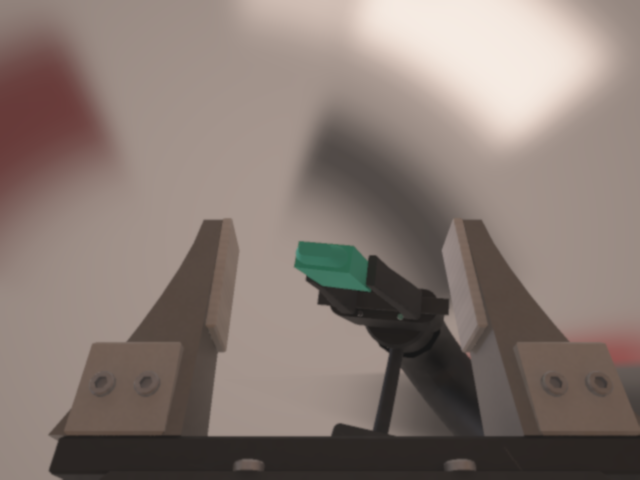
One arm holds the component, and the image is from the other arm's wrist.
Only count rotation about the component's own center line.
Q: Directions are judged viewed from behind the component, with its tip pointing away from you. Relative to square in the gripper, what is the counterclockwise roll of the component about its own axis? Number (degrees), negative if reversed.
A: 3

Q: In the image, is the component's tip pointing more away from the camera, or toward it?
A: toward
